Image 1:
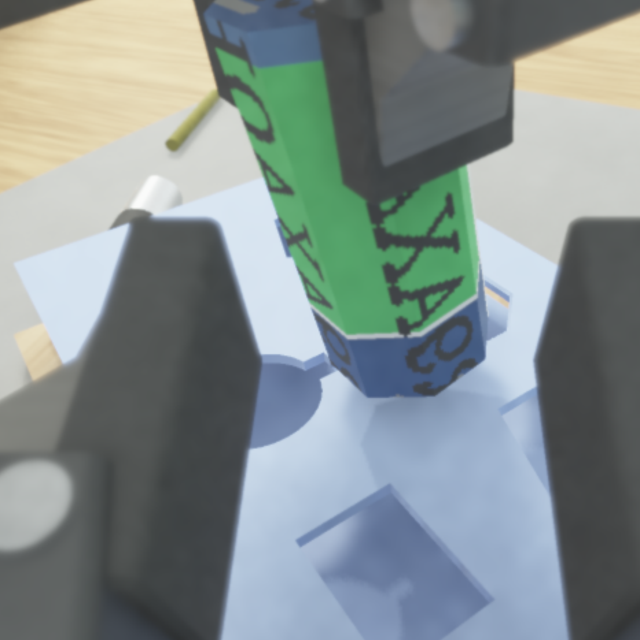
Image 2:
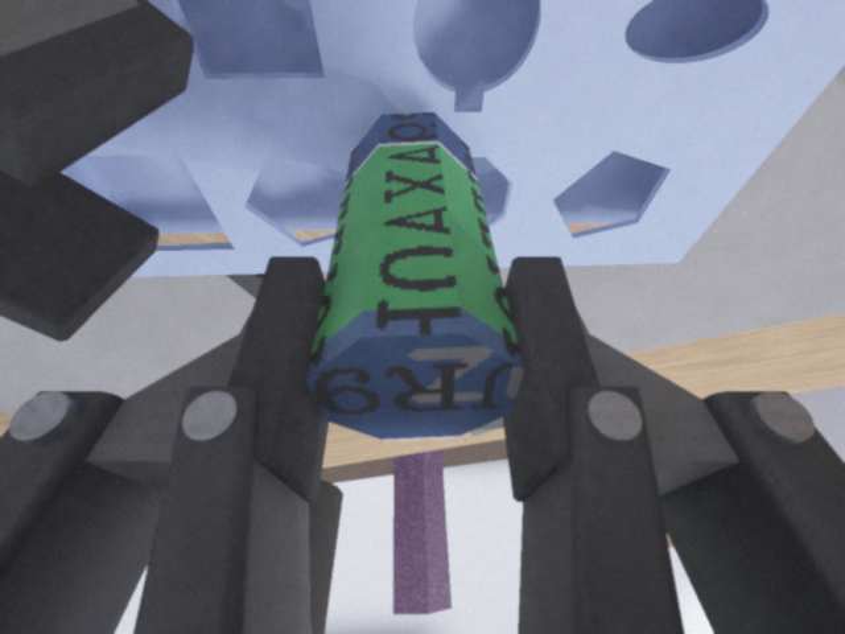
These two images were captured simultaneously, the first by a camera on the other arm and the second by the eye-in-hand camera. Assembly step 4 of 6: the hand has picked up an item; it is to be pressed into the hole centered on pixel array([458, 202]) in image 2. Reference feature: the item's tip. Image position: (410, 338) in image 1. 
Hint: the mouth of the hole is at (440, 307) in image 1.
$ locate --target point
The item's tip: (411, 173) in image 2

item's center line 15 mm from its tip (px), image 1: (392, 265)
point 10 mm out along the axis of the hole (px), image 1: (438, 262)
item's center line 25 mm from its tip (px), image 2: (413, 247)
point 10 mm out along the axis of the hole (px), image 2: (462, 230)
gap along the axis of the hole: 8 mm
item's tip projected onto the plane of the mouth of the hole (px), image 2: (410, 151)
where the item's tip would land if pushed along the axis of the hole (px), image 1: (413, 375)
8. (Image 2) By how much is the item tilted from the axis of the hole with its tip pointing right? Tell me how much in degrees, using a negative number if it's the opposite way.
-1
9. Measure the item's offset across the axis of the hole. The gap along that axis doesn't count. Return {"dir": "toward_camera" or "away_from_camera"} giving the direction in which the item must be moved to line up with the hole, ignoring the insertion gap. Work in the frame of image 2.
{"dir": "away_from_camera"}
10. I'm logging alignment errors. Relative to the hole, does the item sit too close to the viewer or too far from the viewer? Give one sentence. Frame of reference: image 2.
It sits too close to the viewer.
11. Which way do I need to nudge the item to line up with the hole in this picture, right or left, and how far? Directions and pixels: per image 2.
Right, 10 mm
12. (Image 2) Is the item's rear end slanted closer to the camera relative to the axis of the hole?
yes
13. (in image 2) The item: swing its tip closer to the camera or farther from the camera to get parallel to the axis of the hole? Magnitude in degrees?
8° closer
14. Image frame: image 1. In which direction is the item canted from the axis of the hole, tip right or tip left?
right
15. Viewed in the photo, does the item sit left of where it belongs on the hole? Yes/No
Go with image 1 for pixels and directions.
Yes
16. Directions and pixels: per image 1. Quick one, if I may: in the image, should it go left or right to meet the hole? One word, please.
right
